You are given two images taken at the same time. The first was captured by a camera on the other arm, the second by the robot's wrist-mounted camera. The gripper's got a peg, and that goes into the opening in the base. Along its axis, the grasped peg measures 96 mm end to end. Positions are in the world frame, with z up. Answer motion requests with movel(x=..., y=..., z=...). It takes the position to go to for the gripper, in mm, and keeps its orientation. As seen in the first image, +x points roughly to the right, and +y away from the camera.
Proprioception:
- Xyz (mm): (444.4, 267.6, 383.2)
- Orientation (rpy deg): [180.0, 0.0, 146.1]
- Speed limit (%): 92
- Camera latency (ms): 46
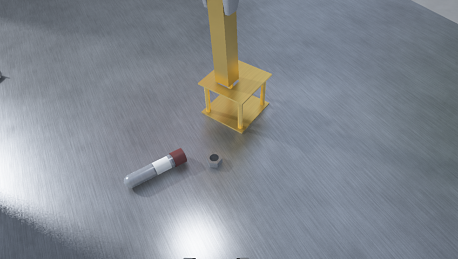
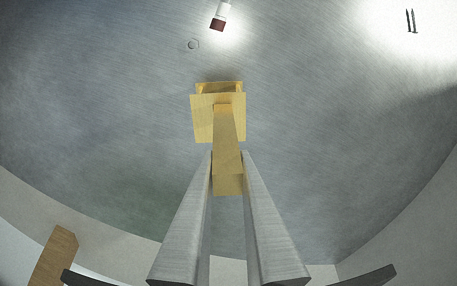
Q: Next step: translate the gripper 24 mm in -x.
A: movel(x=420.4, y=267.6, z=383.2)
